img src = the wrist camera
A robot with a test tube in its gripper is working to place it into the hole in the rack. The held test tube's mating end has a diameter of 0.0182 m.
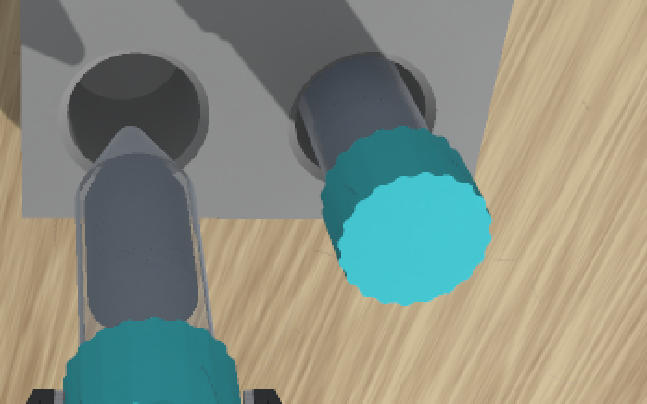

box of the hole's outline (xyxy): [67, 57, 201, 178]
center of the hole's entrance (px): (134,119)

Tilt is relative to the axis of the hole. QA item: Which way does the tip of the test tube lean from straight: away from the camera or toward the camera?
The tip leans 8° toward the camera.

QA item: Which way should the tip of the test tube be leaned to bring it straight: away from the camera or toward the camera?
The tip should be leaned 8° away from the camera.
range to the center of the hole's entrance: 22.3 cm
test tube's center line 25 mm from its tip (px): (138,239)
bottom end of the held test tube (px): (130,137)
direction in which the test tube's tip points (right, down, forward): [-0.06, -0.71, 0.70]

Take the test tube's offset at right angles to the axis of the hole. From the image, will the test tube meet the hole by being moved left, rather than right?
No

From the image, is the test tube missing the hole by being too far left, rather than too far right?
Yes

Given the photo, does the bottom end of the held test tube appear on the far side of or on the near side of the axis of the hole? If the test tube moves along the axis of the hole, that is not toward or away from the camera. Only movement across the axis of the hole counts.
near side

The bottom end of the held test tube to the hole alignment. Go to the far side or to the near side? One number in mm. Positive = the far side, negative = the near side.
+1.9

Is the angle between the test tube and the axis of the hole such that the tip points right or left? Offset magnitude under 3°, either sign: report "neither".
neither
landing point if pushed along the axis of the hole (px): (126,109)
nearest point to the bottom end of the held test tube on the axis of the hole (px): (138,147)
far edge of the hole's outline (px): (142,177)
